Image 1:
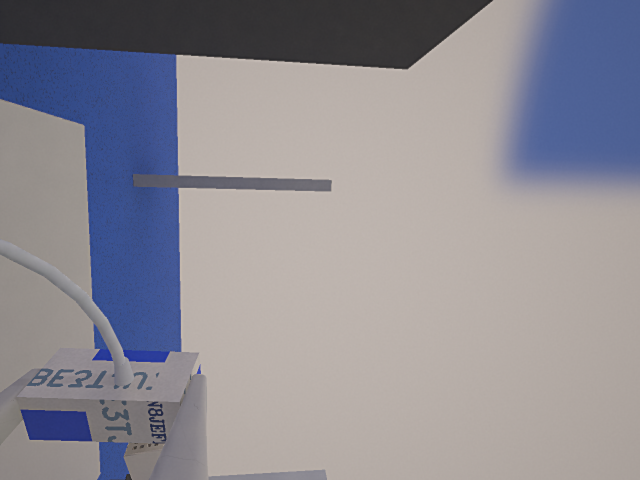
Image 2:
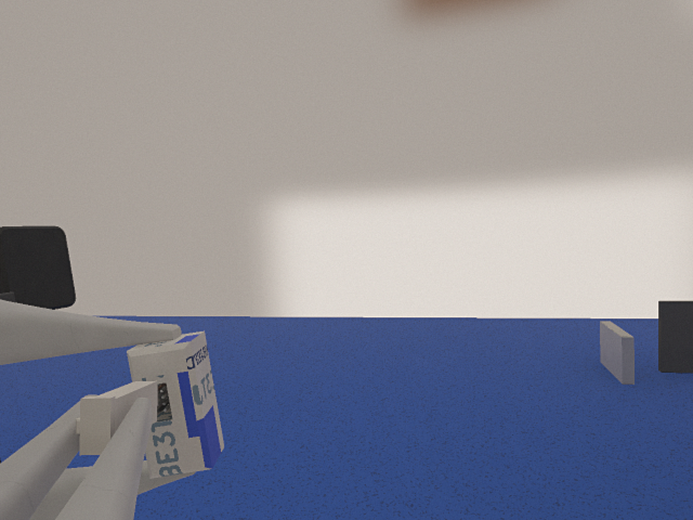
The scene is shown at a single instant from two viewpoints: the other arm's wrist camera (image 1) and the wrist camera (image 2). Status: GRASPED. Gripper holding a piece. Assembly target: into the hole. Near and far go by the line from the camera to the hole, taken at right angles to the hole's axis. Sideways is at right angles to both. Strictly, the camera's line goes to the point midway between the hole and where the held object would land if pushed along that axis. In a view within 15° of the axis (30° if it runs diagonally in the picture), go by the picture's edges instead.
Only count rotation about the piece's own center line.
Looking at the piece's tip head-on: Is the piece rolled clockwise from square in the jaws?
Yes

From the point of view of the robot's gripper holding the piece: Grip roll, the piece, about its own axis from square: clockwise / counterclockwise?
Counterclockwise

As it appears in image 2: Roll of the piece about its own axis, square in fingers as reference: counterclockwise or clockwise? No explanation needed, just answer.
Counterclockwise
